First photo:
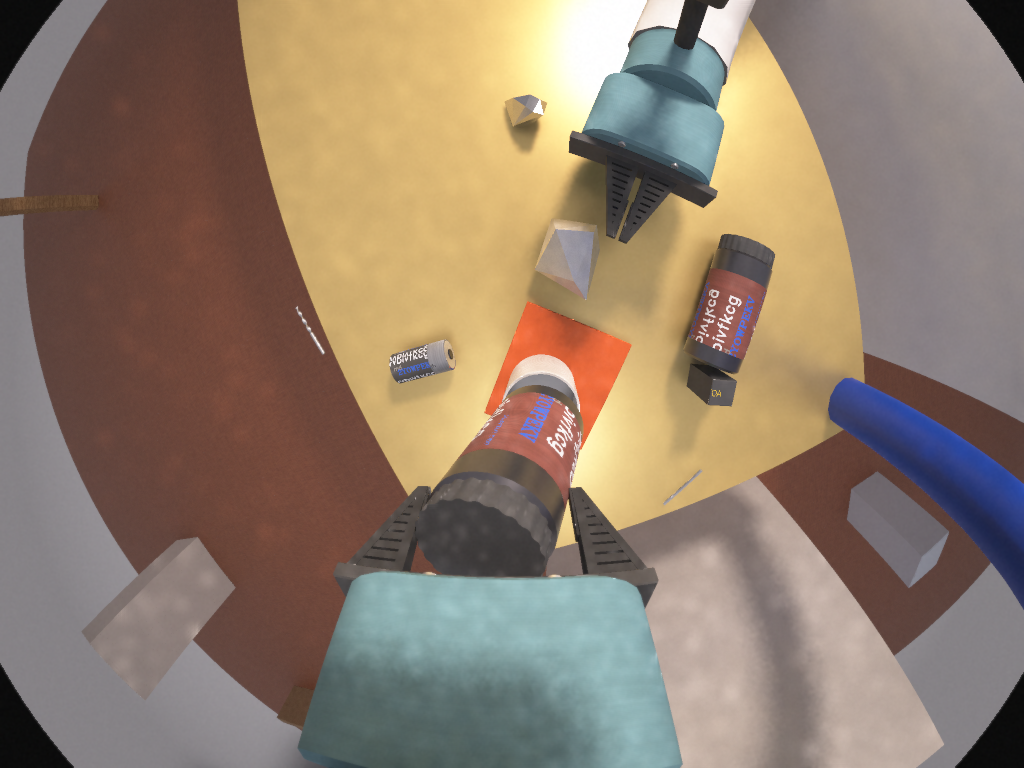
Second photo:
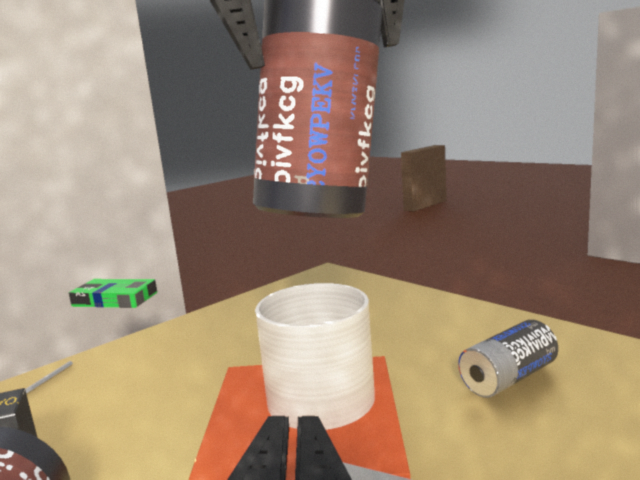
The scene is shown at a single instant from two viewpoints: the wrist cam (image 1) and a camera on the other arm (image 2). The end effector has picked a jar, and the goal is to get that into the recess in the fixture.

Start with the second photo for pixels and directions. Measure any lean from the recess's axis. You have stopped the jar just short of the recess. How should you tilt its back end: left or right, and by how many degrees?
Left, 9°

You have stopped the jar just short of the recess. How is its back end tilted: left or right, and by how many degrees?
Right, 9°

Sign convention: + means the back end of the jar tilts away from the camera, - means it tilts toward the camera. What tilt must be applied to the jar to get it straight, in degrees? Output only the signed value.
-6

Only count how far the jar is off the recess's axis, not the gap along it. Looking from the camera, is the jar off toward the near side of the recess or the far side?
Near side

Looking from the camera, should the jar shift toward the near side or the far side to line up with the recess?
Far side
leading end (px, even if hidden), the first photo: [539, 425]
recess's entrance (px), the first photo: [540, 409]
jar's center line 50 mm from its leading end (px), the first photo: [516, 473]
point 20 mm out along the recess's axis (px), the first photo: [540, 420]
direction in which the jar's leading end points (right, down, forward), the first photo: [0.27, -0.32, 0.91]
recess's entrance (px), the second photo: [311, 302]
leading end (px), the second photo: [308, 211]
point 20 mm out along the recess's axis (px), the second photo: [308, 263]
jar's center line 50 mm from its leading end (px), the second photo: [317, 97]
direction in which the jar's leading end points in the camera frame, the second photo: [-0.07, 0.99, 0.15]
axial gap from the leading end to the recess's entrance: 4.7 cm
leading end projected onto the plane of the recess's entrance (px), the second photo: [317, 308]
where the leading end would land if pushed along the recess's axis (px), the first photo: [541, 397]

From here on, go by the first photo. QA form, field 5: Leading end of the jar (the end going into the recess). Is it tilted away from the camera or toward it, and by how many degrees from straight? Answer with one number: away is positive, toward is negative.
-3°

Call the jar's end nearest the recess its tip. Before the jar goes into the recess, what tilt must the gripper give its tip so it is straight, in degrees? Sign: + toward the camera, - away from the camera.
-3°
